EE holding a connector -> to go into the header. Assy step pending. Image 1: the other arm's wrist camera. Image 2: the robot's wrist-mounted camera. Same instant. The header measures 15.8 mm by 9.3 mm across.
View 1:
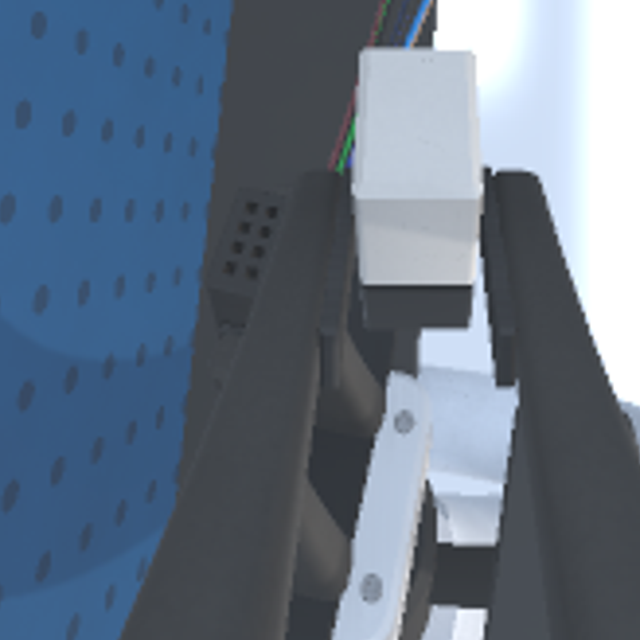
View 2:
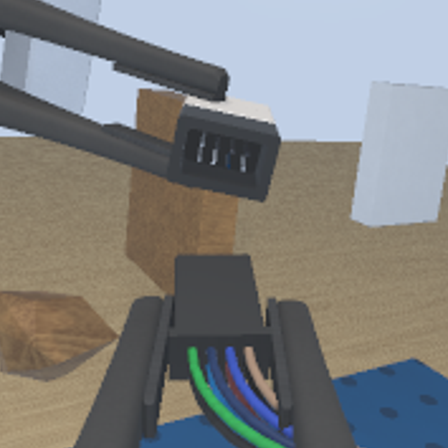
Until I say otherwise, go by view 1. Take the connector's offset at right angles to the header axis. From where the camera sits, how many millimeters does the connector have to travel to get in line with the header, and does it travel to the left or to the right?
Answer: 22.2 mm, to the right
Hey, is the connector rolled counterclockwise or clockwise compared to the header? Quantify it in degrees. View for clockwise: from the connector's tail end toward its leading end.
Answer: Counterclockwise, 11 degrees
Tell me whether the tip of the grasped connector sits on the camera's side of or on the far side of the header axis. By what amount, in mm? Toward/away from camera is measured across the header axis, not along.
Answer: Far side, 7.3 mm
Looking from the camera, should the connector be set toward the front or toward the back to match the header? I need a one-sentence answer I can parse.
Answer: It should be set toward the front.
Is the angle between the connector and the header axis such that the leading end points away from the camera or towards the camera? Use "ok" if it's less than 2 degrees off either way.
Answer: Towards
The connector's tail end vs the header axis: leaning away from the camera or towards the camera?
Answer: Away
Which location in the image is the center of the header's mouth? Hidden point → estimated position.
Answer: (417, 256)
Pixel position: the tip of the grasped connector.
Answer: (251, 239)
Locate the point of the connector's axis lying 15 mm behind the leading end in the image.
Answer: (257, 280)
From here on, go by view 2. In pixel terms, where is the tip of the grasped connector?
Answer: (212, 271)
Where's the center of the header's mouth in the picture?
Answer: (222, 159)
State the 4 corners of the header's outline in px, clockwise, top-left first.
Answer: (187, 127), (268, 145), (257, 190), (178, 173)
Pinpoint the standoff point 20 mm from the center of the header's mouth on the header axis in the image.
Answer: (221, 193)
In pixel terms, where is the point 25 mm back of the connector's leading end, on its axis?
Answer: (219, 355)
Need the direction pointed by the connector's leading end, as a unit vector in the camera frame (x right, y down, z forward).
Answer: [-0.06, -0.36, 0.93]
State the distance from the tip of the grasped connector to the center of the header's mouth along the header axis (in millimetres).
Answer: 1.0 mm
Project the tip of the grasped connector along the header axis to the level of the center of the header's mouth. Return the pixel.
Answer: (212, 269)
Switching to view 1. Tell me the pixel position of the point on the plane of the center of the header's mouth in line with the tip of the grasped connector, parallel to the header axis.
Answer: (250, 235)
